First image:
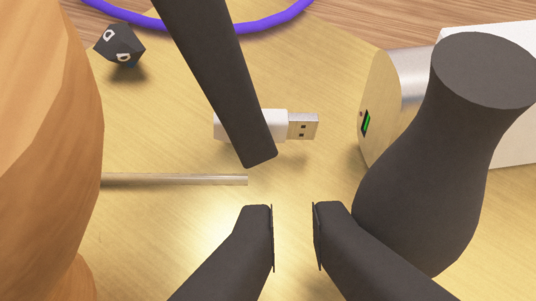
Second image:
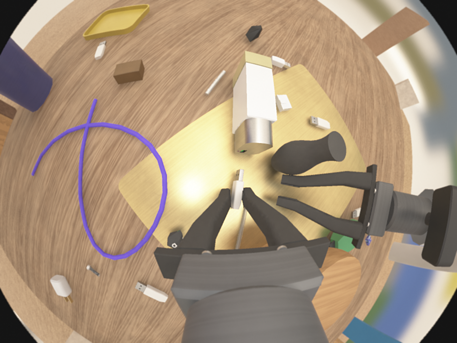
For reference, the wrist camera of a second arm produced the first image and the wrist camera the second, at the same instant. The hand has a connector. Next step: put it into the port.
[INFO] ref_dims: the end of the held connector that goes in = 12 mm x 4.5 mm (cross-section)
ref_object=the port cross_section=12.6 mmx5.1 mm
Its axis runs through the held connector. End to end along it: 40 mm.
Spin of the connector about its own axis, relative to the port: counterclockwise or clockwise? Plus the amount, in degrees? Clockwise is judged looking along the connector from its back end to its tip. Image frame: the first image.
clockwise, 2 degrees

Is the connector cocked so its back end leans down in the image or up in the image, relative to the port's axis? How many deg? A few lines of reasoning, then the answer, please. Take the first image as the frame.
Tip at [315, 126]
30 mm back along its center line: [240, 125]
If it were straight, that would be at [241, 135]
The difference has a component of 9.4 px up in the image
At about 2.57 px/mm, that's 9.4 / 2.57 = 3.7 mm
Its back end leans asin(3.7 / 30) = 7° that way, so its tip points down in the image
Answer: up, 7 degrees

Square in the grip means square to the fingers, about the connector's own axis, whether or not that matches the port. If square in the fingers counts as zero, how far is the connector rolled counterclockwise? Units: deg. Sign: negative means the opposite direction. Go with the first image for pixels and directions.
-17

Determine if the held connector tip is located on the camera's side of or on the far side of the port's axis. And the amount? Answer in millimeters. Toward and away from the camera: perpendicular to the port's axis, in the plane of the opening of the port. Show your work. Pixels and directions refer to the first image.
The first image: tip at [315, 126], port at [365, 123]
The second image: tip at [240, 169], port at [243, 151]
Let g be the gap along the axis, d the offset away from the first image's camera, and s the offset downward in the first image
s ≈ -1.2 mm
In the first image it looks 19.3 mm out along the axis: 0.94 g + 0.34 d = 19.3
In the second image it looks -2.7 mm across the axis (right is positive): -0.84 d + 0.54 s = -2.7
Solving: g = 19.6 mm, d = 2.4 mm
Answer: far side, 2.4 mm
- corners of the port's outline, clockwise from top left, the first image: [366, 108], [370, 117], [364, 138], [360, 129]
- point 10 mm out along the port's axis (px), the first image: [341, 126]
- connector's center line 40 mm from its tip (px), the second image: [234, 208]
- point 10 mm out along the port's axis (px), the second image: [243, 160]
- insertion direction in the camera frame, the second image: [0.03, -1.00, 0.09]
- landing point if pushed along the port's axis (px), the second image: [240, 151]
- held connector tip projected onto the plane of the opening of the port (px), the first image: [362, 121]

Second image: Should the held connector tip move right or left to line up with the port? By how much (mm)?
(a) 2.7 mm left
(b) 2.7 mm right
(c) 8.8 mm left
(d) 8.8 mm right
b

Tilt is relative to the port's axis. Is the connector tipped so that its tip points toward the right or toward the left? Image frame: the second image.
Its tip points toward the right.

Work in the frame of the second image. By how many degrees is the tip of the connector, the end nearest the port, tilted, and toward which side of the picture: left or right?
6° to the right
